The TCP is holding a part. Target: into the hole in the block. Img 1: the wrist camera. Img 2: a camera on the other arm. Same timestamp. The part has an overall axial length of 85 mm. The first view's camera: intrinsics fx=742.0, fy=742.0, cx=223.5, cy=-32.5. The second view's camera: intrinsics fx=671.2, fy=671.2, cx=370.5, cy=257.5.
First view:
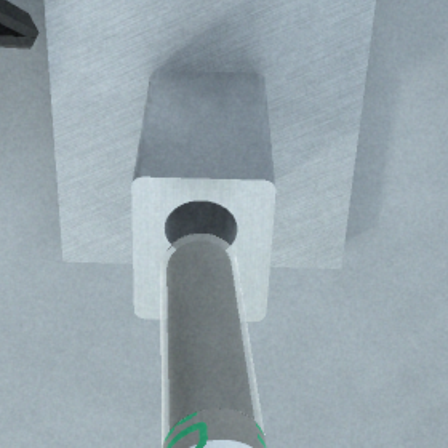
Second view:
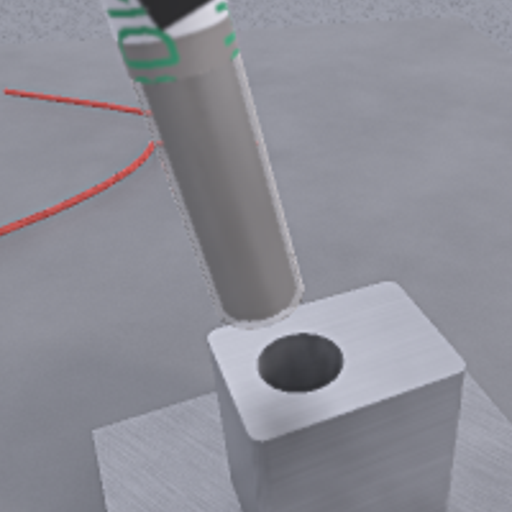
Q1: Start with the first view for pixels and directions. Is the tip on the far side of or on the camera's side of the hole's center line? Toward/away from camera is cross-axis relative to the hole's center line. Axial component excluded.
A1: Camera's side
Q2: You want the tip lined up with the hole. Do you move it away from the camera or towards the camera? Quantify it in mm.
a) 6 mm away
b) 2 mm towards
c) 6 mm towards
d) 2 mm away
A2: a
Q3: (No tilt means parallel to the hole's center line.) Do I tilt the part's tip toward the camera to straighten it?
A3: Yes.
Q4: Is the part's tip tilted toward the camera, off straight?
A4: No.
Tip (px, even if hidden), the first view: (198, 263)
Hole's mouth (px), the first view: (201, 229)
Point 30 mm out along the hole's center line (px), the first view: (196, 345)
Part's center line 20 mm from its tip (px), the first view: (204, 336)
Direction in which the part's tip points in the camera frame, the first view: [-0.09, -0.26, 0.96]
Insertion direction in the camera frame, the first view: [0.00, -0.40, 0.91]
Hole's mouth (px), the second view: (300, 361)
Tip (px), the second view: (261, 303)
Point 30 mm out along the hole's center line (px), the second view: (292, 226)
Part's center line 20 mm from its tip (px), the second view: (229, 203)
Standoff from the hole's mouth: 16 mm
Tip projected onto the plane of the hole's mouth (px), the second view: (268, 372)
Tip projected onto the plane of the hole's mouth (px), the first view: (201, 207)
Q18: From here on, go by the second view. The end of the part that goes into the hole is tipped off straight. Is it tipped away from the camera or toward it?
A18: toward
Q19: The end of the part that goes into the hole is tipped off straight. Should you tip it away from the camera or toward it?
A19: away
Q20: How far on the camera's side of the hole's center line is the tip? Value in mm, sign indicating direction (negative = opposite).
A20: 2
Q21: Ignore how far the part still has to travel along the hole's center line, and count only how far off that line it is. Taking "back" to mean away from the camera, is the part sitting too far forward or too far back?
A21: too far forward
